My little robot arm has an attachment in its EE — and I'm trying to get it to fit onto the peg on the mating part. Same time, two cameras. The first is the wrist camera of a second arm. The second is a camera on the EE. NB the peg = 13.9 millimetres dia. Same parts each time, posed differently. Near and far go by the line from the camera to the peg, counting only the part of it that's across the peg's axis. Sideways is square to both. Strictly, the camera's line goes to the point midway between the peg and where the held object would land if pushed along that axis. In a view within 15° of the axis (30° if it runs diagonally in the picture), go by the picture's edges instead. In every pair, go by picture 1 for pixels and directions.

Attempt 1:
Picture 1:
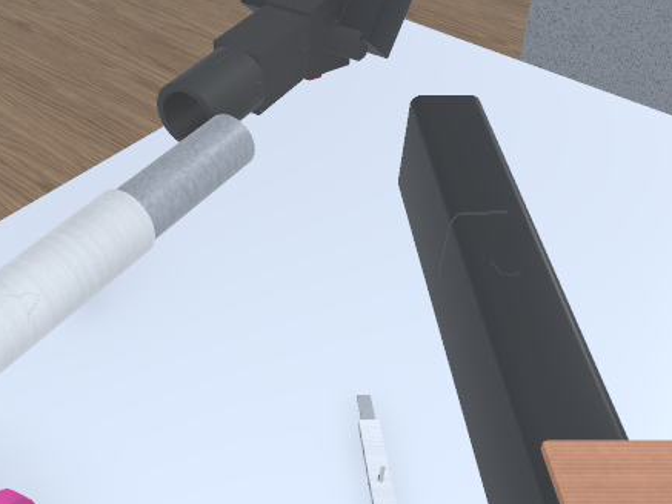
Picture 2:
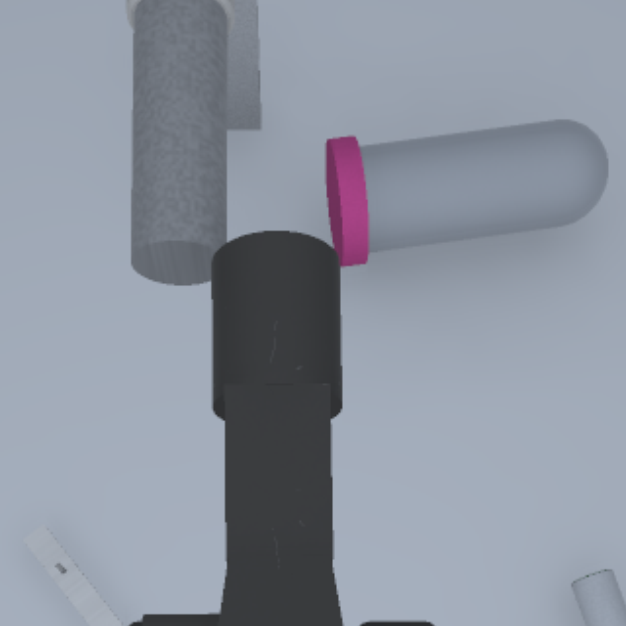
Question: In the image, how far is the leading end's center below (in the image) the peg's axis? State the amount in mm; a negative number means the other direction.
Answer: -11.1
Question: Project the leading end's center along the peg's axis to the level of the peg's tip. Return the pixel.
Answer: (184, 117)

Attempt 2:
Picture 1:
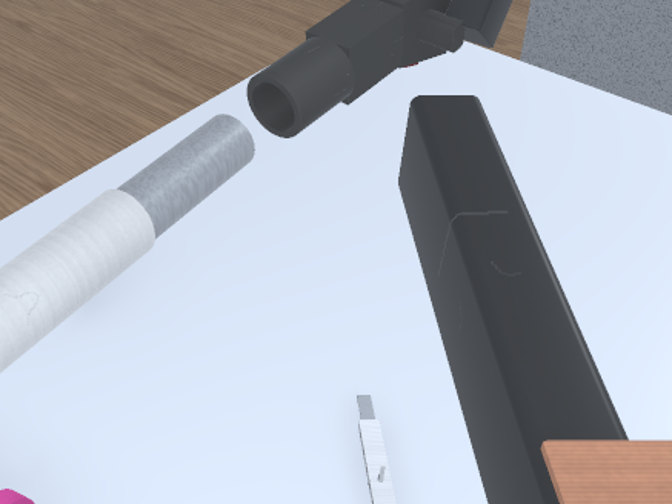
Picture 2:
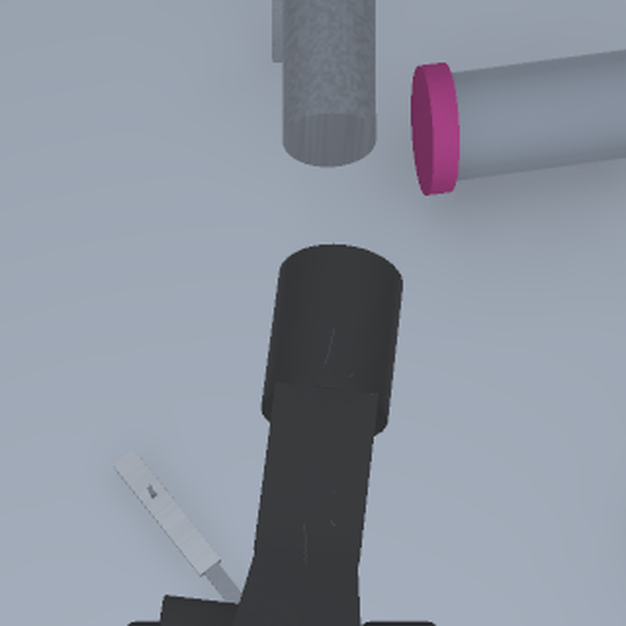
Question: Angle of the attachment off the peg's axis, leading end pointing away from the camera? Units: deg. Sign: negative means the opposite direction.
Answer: 8.4
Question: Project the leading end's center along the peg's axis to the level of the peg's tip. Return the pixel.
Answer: (225, 144)
